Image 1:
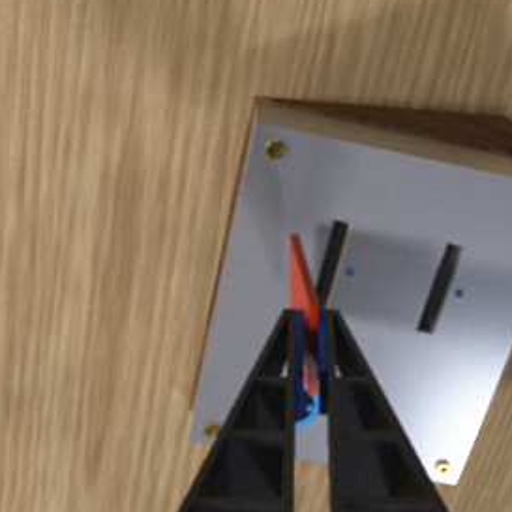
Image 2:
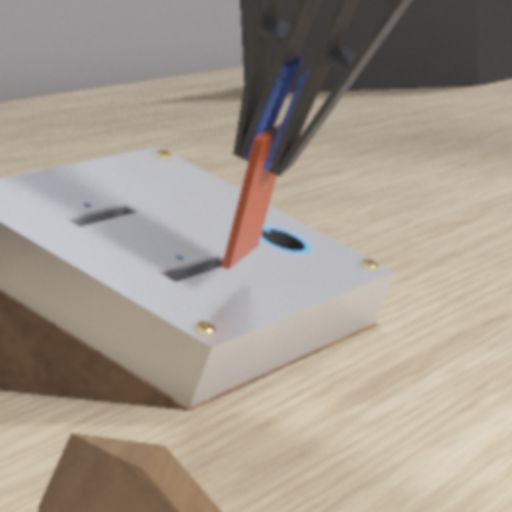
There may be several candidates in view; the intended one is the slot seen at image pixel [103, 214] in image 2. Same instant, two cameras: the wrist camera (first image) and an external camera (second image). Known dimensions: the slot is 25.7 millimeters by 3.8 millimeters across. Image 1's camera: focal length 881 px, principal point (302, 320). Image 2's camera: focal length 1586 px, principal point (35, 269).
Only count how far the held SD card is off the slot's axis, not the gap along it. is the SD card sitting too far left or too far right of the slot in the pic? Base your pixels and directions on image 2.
too far right
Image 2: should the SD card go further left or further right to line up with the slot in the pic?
further left
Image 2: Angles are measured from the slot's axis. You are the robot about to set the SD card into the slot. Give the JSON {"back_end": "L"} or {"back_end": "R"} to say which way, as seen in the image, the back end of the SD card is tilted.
{"back_end": "L"}
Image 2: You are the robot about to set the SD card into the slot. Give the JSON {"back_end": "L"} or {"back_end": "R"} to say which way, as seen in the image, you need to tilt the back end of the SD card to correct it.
{"back_end": "R"}
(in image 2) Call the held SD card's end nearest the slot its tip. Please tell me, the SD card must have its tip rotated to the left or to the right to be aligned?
To the left.
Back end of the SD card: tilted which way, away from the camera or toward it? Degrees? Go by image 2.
Away from the camera, 3°
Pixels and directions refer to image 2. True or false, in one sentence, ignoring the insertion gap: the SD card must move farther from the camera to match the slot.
True, it must move farther from the camera.
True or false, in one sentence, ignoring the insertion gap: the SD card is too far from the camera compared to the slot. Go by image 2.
False, it is not too far from the camera.
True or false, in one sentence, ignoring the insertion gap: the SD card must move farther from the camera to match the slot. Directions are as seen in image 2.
True, it must move farther from the camera.
